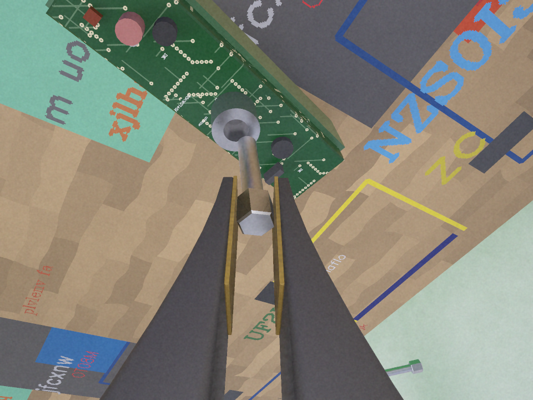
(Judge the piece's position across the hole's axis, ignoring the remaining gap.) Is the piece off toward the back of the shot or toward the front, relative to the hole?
Toward the back

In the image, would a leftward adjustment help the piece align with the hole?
Yes

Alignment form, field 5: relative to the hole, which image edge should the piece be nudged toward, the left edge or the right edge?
Left edge

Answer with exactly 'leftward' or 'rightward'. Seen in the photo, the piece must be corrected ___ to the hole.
leftward

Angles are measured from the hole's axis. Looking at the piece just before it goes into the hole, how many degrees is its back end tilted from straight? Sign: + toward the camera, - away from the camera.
-5.5°

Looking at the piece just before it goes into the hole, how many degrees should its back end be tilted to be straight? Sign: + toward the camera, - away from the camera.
+5.5°
